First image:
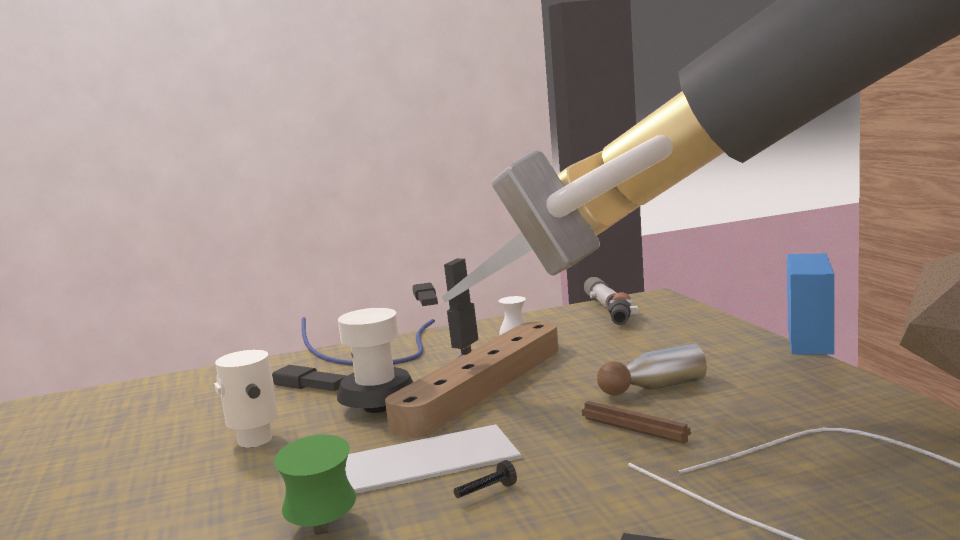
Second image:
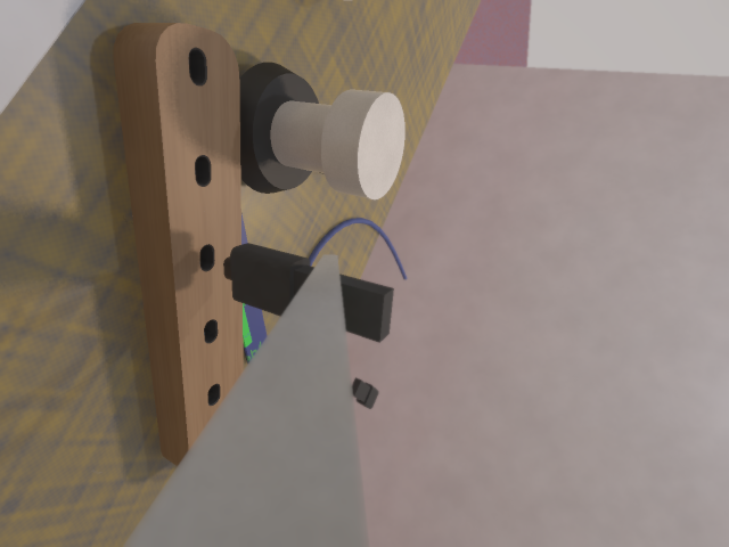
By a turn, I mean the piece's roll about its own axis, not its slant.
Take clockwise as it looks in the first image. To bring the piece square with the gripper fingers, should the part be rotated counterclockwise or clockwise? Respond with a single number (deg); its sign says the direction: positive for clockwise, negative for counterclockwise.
-6
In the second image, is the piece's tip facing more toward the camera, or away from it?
away
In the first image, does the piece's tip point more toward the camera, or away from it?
away
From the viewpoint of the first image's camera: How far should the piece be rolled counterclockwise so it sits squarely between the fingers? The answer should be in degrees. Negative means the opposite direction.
6
